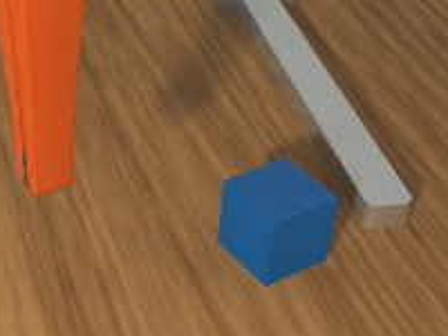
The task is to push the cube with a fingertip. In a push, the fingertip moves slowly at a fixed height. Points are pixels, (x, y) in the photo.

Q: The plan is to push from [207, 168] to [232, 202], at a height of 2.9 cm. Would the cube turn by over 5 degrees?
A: Yes
